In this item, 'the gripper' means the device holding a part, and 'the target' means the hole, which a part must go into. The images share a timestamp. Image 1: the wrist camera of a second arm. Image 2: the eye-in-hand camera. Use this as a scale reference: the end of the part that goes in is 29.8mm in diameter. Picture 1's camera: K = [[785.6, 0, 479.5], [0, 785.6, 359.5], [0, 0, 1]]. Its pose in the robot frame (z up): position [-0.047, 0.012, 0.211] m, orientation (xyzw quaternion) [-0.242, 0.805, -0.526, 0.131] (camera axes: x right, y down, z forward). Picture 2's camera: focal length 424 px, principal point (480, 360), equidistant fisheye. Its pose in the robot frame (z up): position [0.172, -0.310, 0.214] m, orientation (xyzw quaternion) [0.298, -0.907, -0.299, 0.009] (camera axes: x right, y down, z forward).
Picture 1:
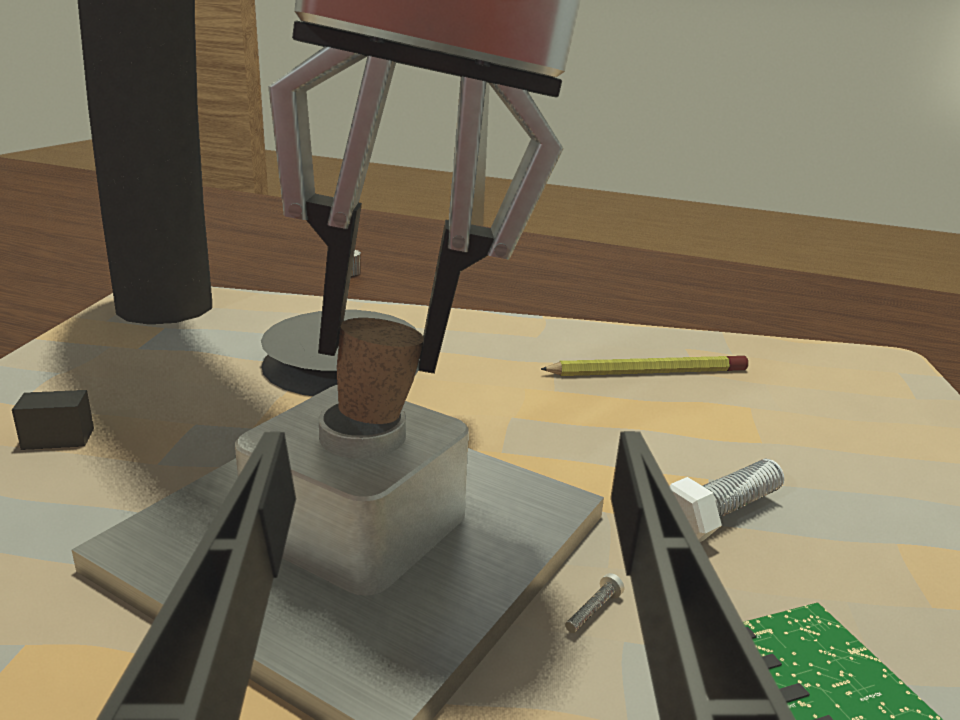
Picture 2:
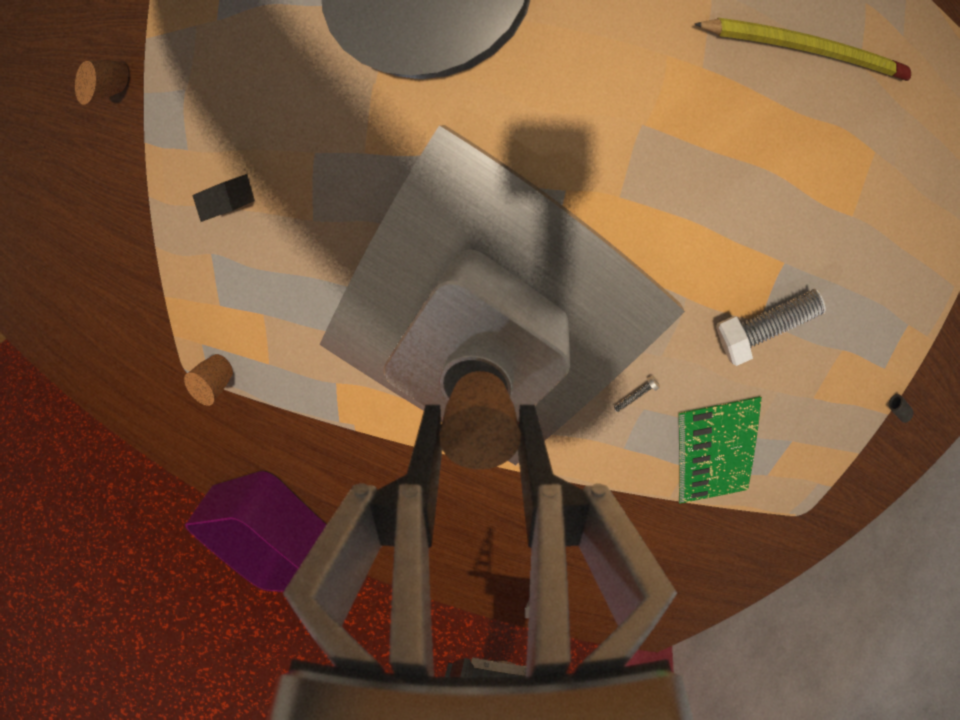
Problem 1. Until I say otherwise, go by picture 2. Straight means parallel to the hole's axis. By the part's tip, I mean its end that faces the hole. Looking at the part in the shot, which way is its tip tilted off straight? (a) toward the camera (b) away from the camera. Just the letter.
b
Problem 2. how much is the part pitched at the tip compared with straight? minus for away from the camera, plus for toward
-7.2°
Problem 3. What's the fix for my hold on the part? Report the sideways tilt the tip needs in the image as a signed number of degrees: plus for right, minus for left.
8.0°
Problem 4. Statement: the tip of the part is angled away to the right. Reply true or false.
false
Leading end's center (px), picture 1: (369, 410)
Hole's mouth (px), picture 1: (362, 416)
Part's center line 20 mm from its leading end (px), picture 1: (377, 362)
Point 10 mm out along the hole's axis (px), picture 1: (362, 393)
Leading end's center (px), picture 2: (480, 394)
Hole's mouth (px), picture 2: (475, 387)
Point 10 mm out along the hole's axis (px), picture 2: (471, 401)
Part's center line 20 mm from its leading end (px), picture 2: (480, 420)
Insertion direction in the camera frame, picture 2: [0.16, -0.55, 0.82]
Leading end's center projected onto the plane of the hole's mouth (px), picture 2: (481, 389)
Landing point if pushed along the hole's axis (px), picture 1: (369, 417)
